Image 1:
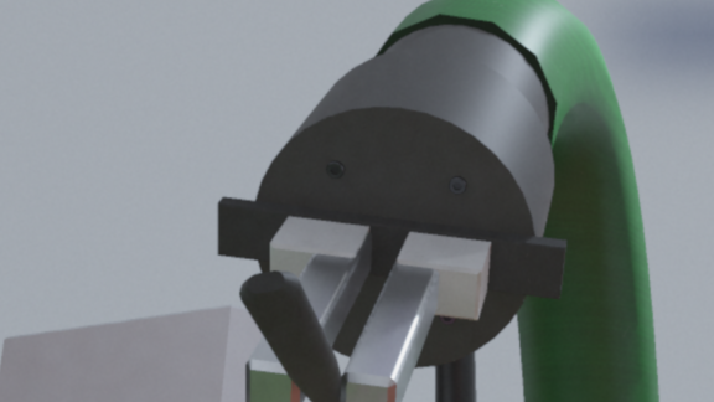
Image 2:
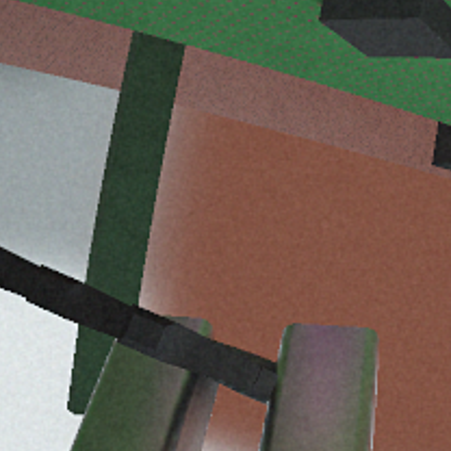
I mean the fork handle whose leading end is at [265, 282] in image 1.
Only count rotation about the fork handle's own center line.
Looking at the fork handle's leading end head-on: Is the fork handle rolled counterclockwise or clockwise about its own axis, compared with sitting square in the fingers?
counterclockwise
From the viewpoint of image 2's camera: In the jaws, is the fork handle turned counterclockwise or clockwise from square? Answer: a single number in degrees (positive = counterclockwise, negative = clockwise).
-19
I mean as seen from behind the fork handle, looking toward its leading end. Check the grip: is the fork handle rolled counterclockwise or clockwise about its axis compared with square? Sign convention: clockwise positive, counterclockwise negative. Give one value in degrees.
19
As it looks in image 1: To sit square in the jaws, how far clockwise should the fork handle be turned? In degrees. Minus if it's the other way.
19
